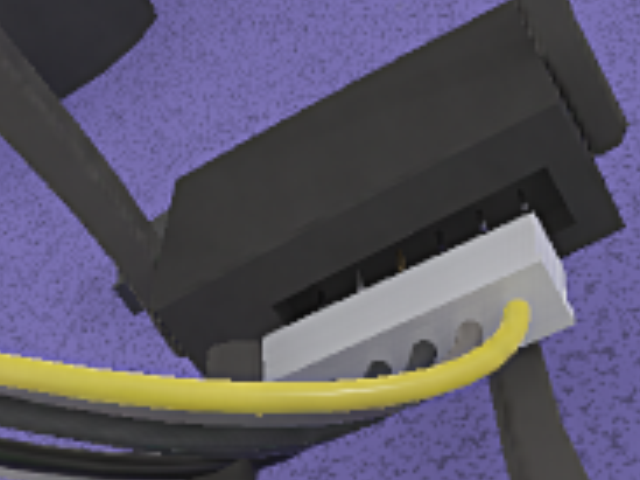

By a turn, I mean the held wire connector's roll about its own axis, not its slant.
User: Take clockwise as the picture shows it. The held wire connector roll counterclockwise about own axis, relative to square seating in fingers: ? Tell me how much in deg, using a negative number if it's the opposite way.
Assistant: 29
